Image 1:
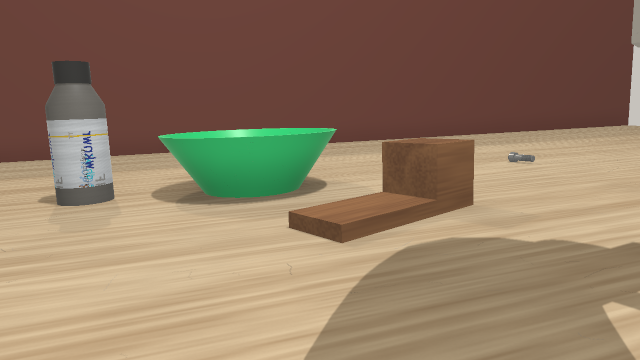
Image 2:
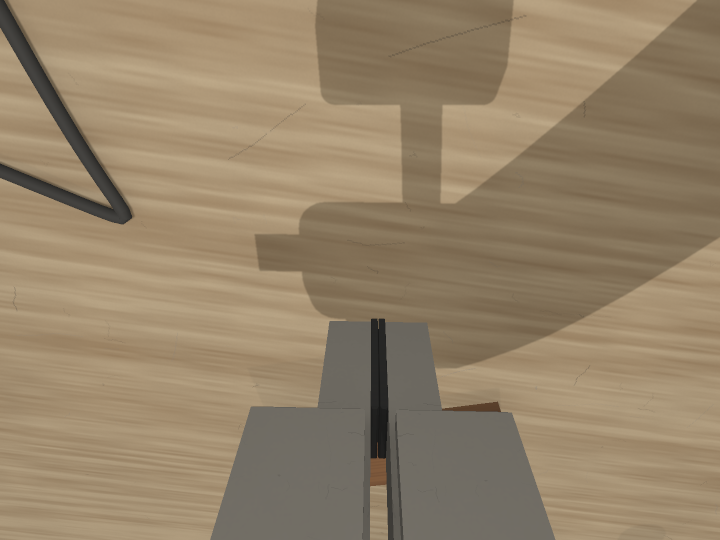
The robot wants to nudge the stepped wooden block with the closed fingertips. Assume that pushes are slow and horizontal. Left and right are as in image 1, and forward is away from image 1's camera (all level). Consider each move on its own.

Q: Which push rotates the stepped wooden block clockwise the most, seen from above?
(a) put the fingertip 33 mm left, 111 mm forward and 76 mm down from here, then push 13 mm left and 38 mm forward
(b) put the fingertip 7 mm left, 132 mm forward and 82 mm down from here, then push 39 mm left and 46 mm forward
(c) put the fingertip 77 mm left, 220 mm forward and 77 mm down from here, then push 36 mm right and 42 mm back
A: (c)

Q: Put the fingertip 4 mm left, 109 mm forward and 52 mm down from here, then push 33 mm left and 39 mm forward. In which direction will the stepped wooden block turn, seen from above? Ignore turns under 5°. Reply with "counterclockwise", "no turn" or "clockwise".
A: counterclockwise

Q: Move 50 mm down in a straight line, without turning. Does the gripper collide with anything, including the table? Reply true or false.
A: false

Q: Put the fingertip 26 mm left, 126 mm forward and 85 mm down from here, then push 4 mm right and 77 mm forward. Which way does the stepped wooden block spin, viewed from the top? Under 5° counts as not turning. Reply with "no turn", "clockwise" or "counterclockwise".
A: counterclockwise

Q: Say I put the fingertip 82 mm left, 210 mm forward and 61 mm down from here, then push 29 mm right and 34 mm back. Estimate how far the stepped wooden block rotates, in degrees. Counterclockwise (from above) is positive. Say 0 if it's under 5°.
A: -13

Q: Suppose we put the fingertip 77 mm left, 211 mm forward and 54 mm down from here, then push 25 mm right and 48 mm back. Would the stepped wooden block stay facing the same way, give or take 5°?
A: No

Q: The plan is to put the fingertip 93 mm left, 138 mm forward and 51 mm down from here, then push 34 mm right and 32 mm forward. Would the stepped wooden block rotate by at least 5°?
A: Yes

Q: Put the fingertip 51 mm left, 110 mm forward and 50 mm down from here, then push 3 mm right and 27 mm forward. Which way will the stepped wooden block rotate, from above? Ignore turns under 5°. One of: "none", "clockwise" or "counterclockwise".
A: counterclockwise

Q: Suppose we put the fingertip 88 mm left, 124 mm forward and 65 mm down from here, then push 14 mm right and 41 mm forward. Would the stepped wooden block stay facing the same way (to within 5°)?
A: No.

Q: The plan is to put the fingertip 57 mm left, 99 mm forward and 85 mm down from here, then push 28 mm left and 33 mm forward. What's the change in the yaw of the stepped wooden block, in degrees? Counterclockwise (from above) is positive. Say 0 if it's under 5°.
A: -15
